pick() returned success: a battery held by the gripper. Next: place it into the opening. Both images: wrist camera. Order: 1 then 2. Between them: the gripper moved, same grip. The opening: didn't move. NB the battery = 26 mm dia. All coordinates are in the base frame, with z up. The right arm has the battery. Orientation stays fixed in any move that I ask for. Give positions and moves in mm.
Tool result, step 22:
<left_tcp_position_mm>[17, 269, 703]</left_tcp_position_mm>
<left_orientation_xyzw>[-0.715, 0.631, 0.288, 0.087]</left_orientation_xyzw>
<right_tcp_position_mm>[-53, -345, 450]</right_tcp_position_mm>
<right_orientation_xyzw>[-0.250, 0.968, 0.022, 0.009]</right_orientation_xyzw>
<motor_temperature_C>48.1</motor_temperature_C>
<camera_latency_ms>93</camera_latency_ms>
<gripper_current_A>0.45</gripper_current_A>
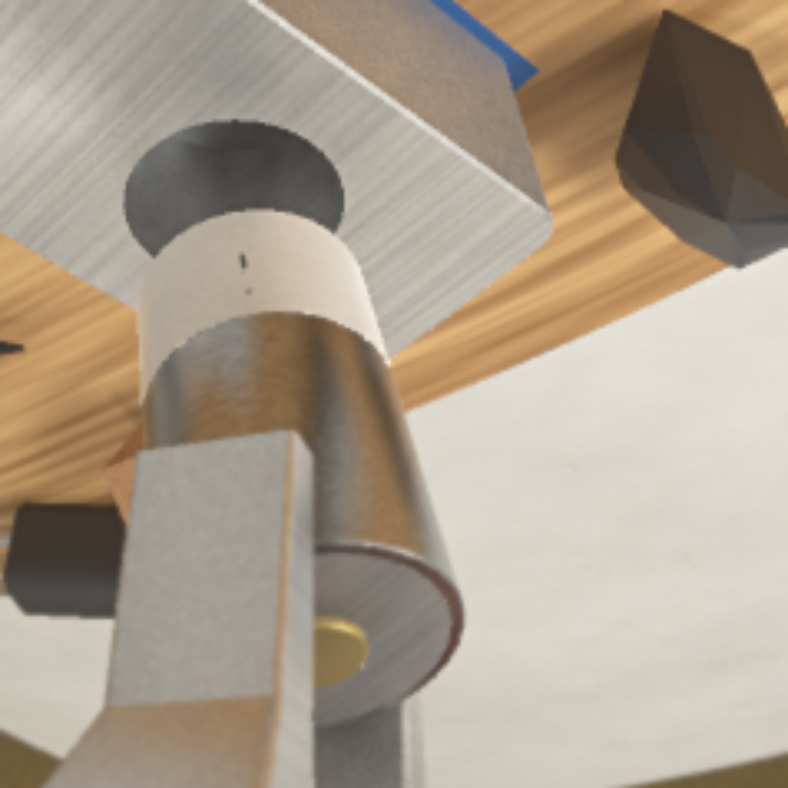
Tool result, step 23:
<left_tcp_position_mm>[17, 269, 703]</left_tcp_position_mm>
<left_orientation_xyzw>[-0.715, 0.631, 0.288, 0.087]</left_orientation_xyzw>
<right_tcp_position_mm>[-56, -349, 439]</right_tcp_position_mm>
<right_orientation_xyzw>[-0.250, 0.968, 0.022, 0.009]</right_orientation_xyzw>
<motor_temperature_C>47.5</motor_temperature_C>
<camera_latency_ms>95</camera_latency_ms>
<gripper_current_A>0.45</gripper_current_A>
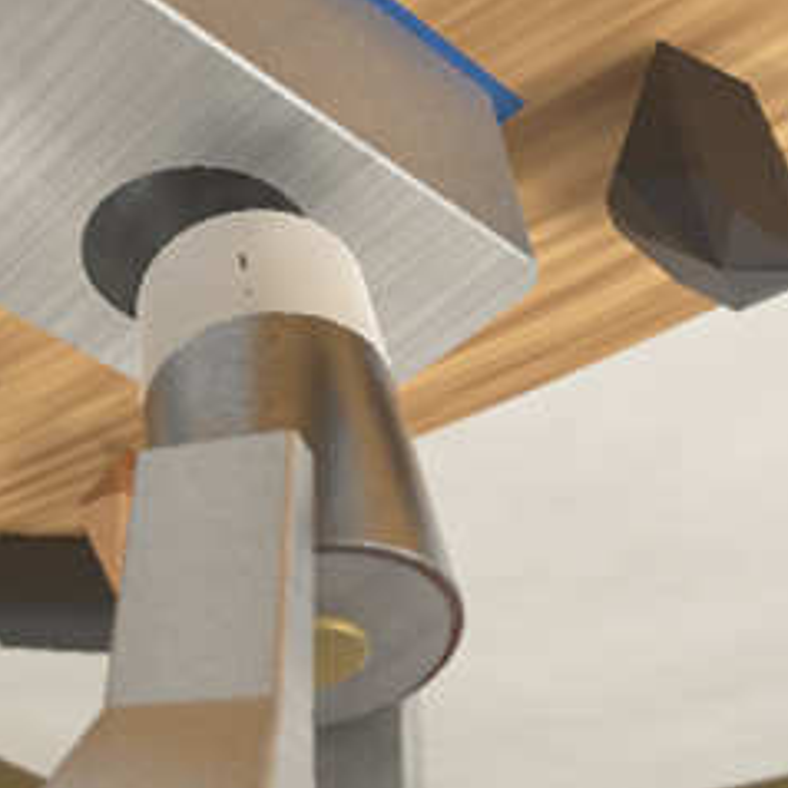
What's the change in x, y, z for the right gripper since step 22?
[-3, -4, -11]
